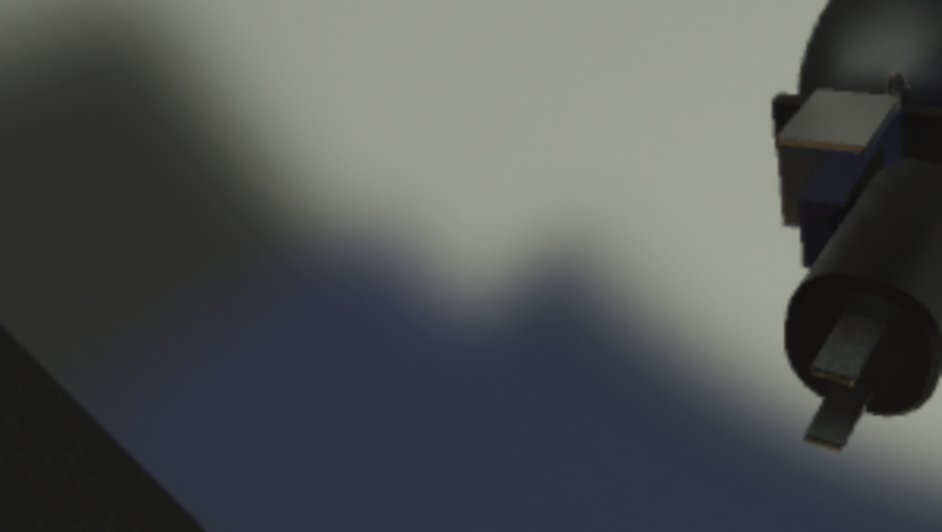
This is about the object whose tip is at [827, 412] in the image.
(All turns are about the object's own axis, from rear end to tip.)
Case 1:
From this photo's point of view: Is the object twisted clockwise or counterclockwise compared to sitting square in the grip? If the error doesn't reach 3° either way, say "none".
clockwise
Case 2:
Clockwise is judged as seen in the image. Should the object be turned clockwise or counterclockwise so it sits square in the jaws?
counterclockwise
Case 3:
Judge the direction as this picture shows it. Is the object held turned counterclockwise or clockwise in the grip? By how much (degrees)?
clockwise, 8°
